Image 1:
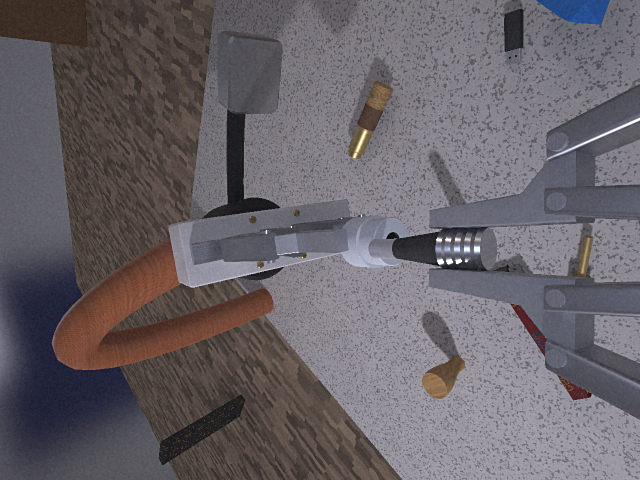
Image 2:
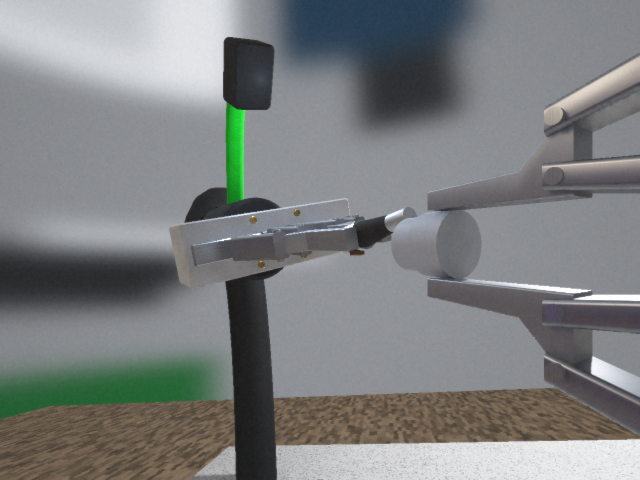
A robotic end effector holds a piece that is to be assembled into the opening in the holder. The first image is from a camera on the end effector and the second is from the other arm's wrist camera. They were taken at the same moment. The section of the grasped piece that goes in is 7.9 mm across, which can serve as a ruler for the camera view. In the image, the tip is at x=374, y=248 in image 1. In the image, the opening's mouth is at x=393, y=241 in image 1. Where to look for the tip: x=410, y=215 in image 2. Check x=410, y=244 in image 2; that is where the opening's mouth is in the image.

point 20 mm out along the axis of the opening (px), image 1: x=428, y=241
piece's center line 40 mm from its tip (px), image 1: x=468, y=248
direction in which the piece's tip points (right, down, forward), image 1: [-0.69, 0.01, 0.72]
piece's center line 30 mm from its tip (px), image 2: x=367, y=233
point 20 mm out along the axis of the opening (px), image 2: x=377, y=244
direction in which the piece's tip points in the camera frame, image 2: [0.49, -0.21, -0.85]
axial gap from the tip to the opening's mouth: 1.0 mm
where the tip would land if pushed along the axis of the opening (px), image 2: x=411, y=215
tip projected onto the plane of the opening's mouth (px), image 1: x=372, y=248
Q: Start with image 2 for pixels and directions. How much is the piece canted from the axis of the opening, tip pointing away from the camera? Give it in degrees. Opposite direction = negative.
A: -1
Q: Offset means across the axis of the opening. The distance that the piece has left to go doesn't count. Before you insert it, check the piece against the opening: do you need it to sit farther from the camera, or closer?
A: Closer
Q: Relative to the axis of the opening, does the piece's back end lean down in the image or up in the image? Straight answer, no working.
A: down
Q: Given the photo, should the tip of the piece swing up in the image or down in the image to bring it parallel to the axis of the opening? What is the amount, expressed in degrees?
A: down, 12°
